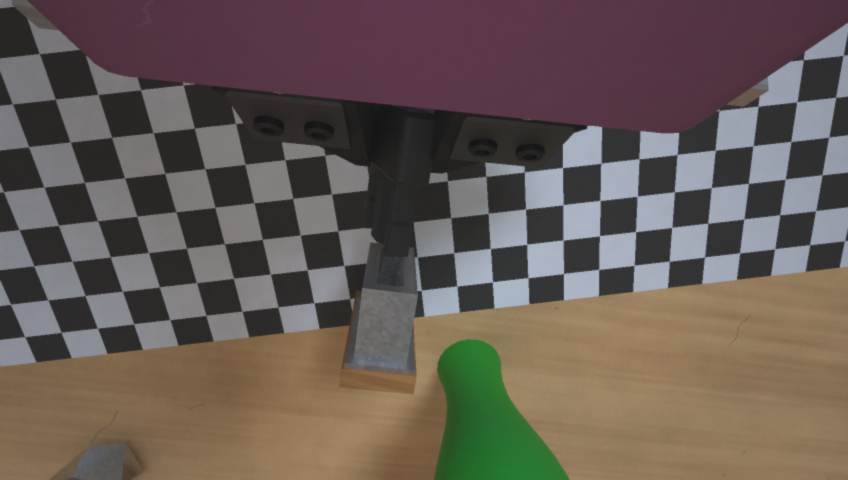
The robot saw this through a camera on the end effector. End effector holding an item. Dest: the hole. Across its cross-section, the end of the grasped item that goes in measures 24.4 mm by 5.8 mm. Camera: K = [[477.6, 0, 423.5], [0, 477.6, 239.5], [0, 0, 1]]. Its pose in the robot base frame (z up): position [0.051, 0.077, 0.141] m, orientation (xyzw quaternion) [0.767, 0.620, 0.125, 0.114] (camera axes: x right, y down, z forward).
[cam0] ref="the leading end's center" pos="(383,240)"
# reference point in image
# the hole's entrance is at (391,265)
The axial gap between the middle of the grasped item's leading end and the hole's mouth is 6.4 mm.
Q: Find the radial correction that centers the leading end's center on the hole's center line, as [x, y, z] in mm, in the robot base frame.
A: [1.0, 2.6, 1.0]
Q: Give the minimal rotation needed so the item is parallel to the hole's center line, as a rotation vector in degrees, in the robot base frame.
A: [0, -1, 0]
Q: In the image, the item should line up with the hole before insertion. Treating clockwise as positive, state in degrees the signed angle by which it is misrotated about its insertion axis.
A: -18°
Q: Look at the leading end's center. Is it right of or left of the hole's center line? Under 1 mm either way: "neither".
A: left
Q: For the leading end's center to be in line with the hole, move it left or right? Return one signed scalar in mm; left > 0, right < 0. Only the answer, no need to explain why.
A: -2.8
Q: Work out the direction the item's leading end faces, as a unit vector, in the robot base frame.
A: [0.93, -0.36, -0.01]
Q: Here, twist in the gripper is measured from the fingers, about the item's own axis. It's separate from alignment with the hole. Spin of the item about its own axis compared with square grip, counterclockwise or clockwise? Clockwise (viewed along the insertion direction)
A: counterclockwise
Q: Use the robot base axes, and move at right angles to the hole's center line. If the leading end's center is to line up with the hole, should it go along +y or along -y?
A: +y
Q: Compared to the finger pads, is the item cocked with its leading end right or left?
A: left
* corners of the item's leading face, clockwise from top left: (362,225), (382,226), (408,256), (385,256)
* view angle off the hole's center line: 68 deg
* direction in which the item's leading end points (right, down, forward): [-0.16, 0.93, 0.33]
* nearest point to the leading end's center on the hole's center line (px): (394,242)
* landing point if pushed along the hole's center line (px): (380,262)
